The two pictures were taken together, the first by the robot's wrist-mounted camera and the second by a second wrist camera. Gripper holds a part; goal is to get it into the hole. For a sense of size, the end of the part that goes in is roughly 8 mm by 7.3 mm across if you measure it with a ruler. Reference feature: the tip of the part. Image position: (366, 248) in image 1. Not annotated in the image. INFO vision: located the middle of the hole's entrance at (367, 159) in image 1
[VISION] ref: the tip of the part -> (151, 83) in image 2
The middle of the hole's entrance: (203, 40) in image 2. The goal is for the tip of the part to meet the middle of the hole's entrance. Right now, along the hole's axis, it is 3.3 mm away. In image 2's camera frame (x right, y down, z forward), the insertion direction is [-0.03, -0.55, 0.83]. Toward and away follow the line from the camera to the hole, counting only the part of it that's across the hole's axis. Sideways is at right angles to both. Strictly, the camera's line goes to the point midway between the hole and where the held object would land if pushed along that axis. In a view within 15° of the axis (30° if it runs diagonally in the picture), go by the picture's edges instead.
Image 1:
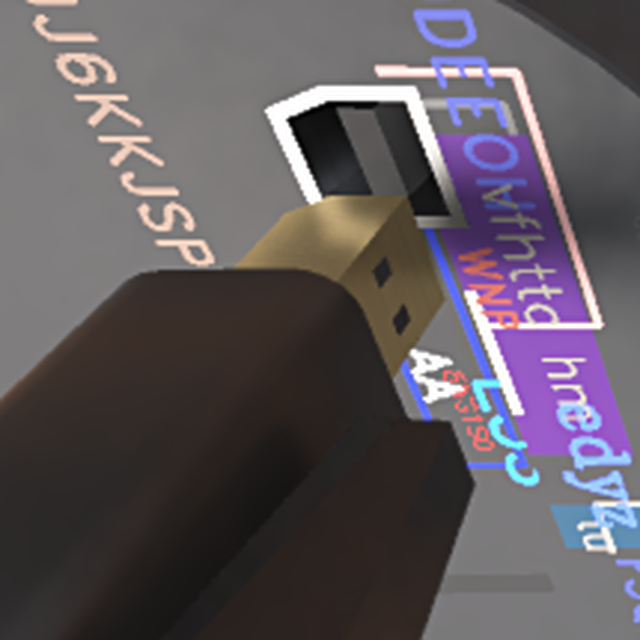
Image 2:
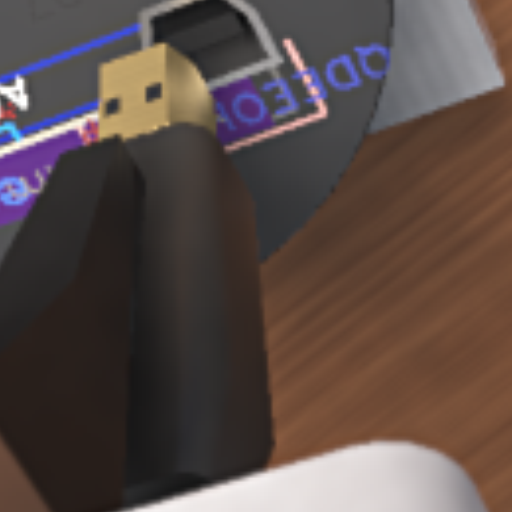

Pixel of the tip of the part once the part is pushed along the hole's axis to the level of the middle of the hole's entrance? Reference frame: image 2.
(152, 59)
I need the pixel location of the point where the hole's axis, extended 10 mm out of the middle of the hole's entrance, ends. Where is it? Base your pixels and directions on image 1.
(276, 242)
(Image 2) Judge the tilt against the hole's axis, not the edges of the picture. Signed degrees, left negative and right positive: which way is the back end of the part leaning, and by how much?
+2°
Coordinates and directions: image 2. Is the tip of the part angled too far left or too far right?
Too far left
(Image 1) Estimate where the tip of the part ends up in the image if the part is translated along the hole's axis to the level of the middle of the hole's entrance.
(392, 221)
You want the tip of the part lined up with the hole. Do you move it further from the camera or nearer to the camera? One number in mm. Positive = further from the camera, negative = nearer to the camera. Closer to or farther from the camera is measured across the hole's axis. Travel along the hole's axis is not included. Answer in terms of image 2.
-2.0
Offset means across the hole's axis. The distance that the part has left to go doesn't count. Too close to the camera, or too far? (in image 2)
Too far.
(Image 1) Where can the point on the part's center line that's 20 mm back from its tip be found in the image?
(199, 456)
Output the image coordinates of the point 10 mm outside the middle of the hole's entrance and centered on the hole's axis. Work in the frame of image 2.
(203, 115)
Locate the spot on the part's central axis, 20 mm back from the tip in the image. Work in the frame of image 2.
(155, 269)
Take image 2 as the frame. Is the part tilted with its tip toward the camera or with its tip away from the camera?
It's tilted 5° with its tip toward the camera.
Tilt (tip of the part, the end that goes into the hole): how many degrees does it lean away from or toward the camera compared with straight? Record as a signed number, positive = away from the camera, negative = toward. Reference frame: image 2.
-5°
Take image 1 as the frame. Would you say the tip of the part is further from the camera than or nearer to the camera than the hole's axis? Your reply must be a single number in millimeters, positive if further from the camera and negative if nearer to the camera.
+3.0
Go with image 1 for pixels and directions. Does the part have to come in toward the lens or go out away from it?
in
